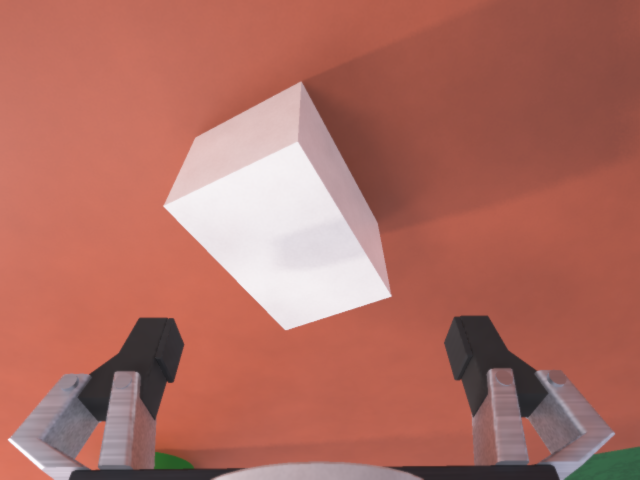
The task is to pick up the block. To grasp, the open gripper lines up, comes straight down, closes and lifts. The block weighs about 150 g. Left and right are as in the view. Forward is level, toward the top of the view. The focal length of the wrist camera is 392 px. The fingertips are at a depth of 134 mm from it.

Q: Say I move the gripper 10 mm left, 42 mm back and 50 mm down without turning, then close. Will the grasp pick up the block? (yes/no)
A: no

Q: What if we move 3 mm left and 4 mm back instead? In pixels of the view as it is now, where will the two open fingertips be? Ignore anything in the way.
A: [175, 338] and [438, 336]

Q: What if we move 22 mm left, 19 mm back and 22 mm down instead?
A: [151, 314] and [372, 313]
